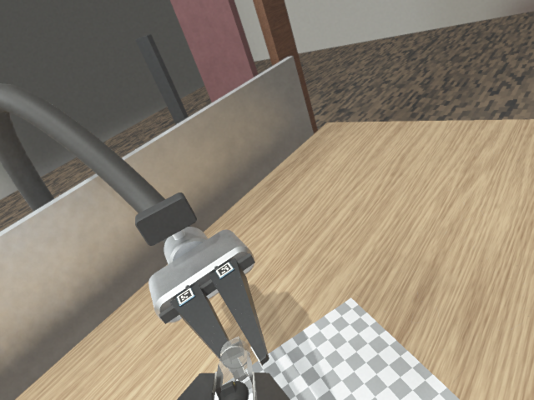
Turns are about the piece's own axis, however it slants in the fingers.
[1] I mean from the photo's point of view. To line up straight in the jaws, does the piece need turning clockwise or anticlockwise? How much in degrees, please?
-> 25° clockwise
